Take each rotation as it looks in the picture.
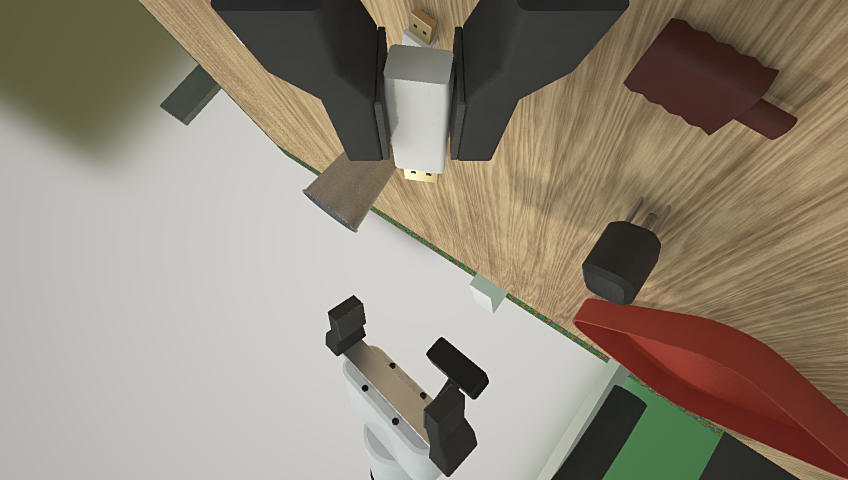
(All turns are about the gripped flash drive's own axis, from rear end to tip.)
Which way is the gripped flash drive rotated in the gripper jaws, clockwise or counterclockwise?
Clockwise
